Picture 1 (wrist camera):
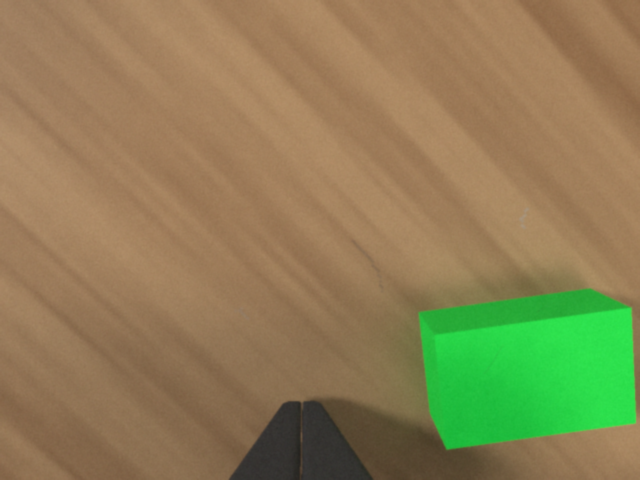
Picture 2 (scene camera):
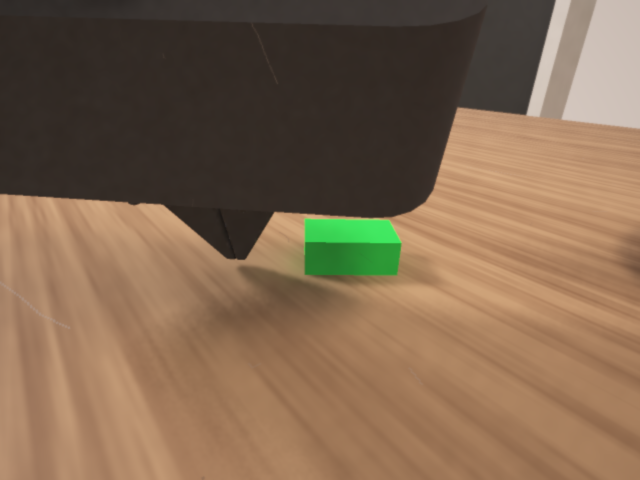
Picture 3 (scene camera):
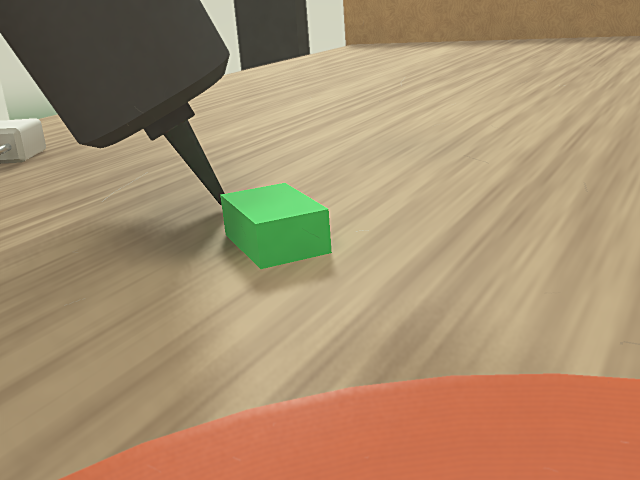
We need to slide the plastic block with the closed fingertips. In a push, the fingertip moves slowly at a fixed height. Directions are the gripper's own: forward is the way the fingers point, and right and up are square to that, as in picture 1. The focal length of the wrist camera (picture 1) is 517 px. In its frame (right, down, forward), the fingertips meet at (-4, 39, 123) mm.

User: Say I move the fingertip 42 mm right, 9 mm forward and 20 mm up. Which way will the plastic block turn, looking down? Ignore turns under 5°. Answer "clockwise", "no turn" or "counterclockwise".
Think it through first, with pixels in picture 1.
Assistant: The push goes from (301, 405) to (480, 313).
In picture 1, it goes mostly right.
The center of mass is at (521, 364). Projected to the push's height, it's at (515, 358).
The push's line passes above the center of mass.
Pushing right, above the center of mass, turns it clockwise.
Answer: clockwise
